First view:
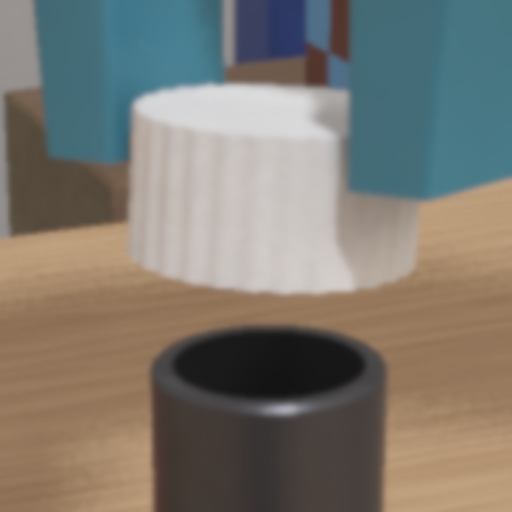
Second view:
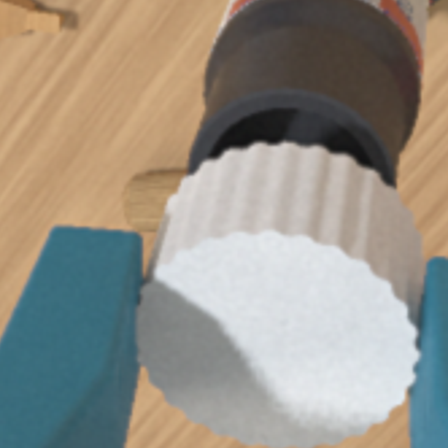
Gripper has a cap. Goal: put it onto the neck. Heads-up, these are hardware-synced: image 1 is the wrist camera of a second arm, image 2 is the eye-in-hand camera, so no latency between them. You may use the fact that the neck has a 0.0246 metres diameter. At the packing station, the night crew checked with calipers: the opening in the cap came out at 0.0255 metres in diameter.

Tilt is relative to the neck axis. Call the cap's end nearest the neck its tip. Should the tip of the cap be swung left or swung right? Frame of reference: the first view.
It should be swung right.
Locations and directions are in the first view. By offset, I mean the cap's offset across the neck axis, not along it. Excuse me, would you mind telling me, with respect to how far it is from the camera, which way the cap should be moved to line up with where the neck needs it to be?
Nearer the camera
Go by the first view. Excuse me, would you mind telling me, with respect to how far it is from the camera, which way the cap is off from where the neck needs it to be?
Too far from the camera
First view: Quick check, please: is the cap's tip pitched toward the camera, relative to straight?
Yes
